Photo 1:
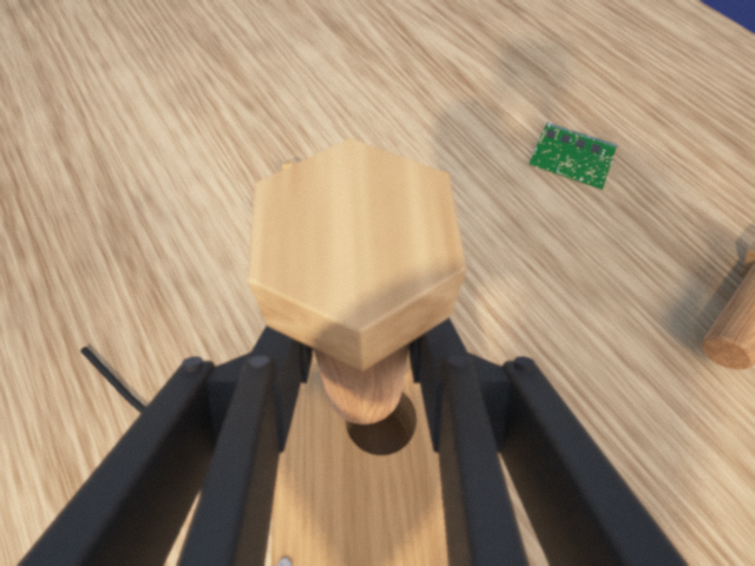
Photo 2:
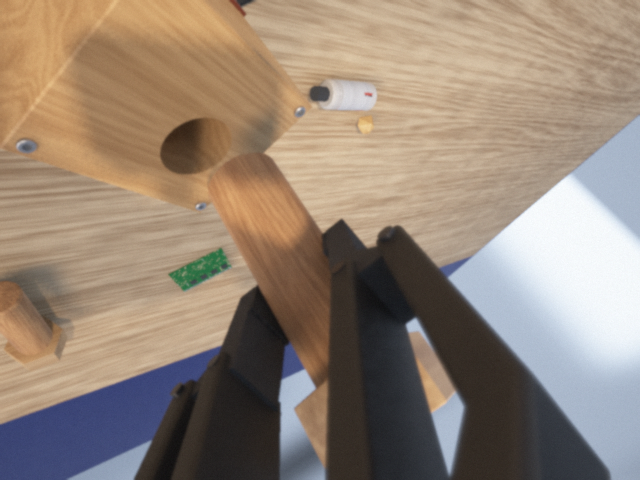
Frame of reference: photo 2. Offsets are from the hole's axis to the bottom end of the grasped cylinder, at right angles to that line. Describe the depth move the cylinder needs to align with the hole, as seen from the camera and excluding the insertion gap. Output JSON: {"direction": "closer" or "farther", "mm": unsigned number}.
{"direction": "closer", "mm": 5}
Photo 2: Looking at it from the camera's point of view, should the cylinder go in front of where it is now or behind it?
front
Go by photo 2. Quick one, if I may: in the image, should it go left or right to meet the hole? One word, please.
left
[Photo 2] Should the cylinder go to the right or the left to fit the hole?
It should go to the left.
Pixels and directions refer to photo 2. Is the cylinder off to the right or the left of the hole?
It's off to the right.
